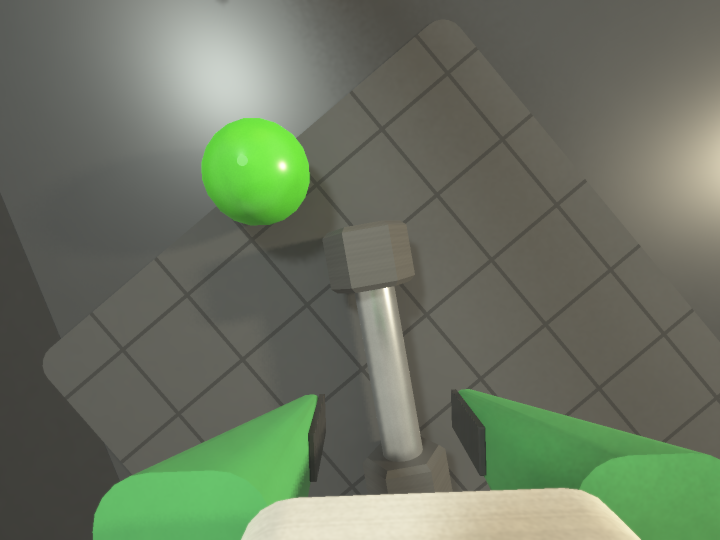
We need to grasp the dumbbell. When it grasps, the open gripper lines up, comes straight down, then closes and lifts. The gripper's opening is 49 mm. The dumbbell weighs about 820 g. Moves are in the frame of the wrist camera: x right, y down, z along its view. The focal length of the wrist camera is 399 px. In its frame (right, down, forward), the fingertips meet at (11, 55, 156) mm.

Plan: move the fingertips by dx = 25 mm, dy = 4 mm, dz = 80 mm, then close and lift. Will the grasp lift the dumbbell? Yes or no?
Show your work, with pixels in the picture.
Open fingertips: (378, 370) and (461, 367)
Their height above the table: 24 mm
Way in: a finger hits the dumbbell at (378, 362).
Answer: No
